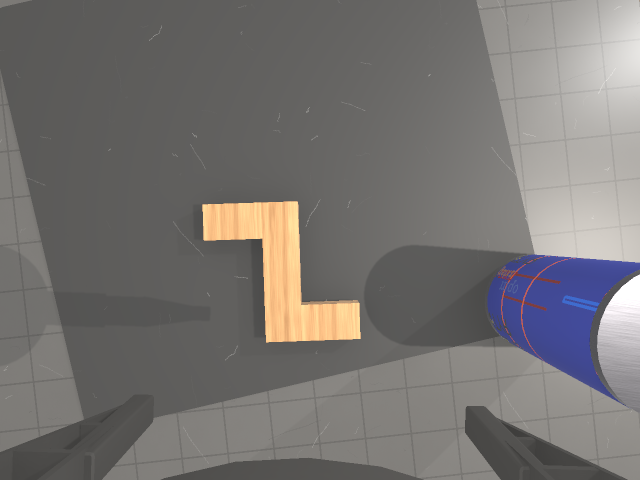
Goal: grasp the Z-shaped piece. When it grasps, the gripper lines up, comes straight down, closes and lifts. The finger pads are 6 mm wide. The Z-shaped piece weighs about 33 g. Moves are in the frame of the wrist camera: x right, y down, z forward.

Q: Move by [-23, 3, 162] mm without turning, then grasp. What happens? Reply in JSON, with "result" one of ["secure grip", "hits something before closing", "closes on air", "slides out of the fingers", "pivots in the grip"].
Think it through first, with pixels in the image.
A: Open fingertips: [210, 321] and [352, 326]
Their height above the table: 6 mm
Way in: a finger hits the Z-shaped piece at [355, 322].
Answer: {"result": "hits something before closing"}

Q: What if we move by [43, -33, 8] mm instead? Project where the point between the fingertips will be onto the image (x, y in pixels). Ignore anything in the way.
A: [438, 306]
